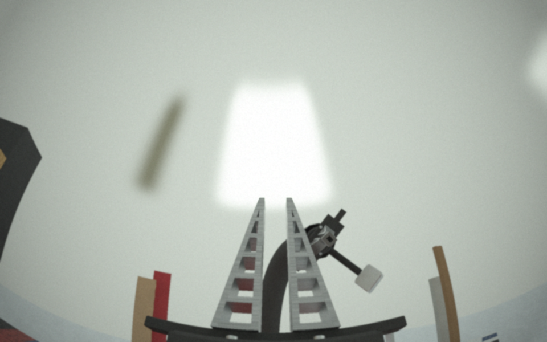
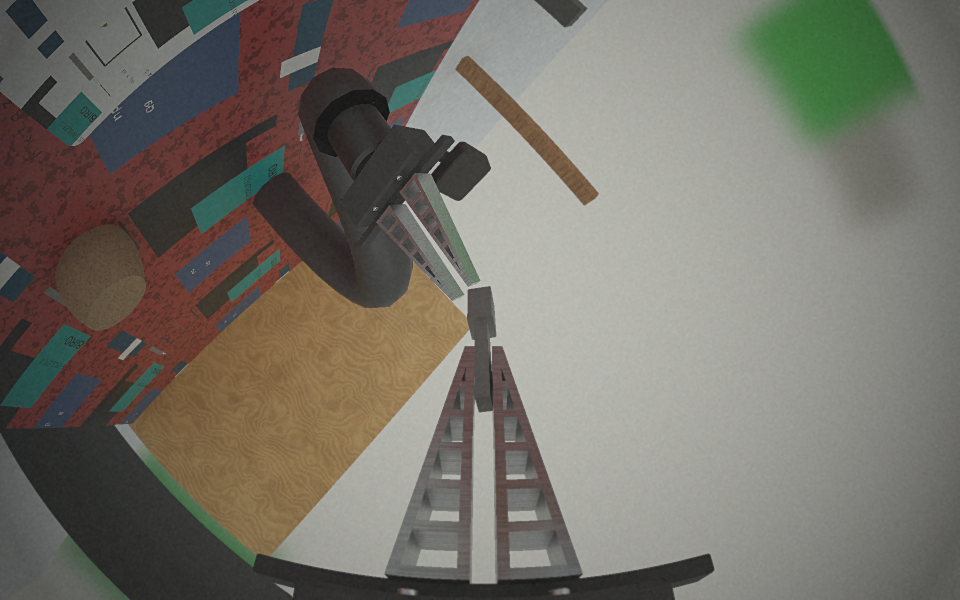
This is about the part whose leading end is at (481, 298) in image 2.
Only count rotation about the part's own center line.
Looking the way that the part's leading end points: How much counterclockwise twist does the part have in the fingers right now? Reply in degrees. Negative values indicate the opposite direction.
9
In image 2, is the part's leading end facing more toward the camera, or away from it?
Away
